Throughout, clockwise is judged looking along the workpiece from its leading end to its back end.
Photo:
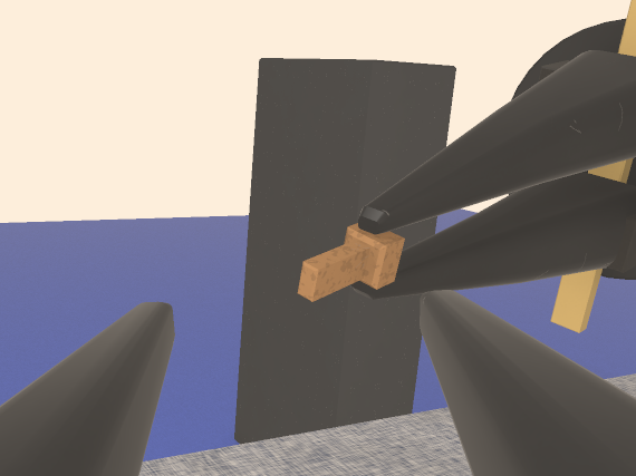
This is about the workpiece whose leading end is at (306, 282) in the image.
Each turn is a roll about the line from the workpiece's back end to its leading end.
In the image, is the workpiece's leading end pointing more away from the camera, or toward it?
toward
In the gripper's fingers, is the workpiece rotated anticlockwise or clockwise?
clockwise
